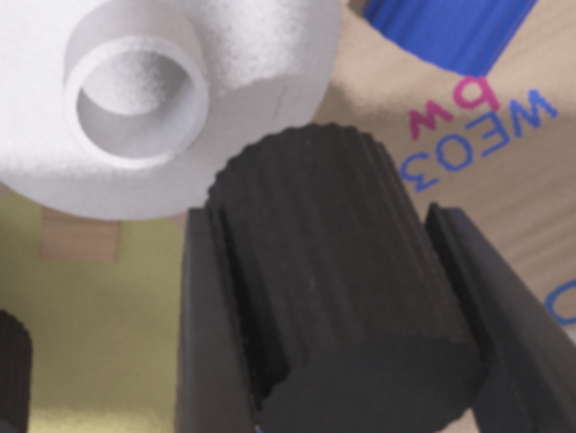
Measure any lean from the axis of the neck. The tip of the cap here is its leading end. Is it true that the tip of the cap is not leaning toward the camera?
No

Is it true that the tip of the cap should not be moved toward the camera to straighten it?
Yes

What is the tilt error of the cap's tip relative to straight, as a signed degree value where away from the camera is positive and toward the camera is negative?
-13°

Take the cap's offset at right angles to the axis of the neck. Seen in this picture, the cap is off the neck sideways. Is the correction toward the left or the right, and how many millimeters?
Toward the left, 17.2 mm

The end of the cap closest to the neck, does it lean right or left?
It leans left.

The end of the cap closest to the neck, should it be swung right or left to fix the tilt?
It should be swung right.

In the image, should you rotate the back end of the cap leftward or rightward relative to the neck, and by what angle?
Leftward, 2°

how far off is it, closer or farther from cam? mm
farther, 14.9 mm
